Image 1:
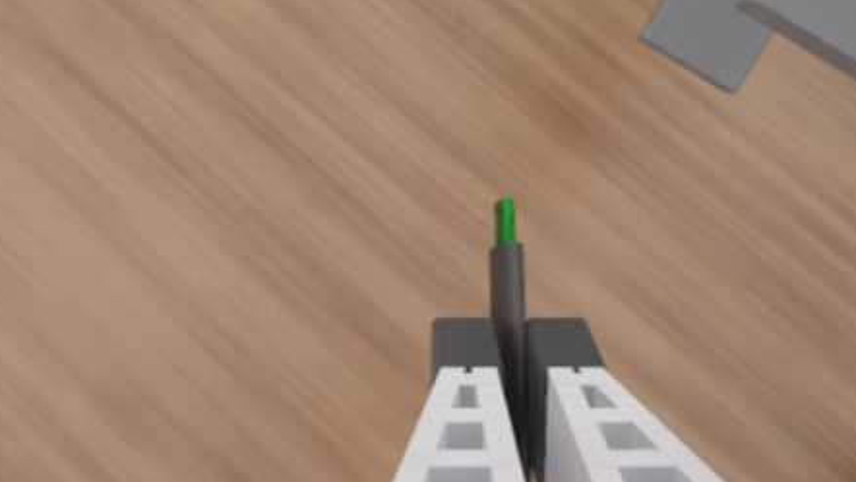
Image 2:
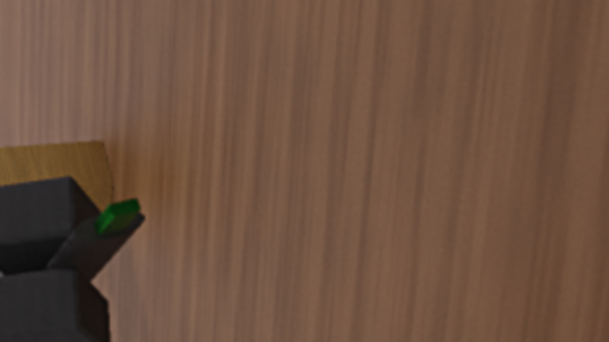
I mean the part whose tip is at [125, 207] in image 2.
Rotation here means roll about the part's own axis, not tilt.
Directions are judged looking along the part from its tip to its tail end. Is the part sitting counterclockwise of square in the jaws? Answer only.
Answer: Yes
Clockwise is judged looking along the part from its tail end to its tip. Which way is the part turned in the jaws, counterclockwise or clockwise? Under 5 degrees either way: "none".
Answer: Clockwise
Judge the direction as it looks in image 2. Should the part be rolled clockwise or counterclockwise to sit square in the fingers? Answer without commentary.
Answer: Clockwise
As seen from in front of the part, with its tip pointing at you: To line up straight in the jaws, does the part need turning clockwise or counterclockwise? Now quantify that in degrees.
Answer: Clockwise, 16 degrees
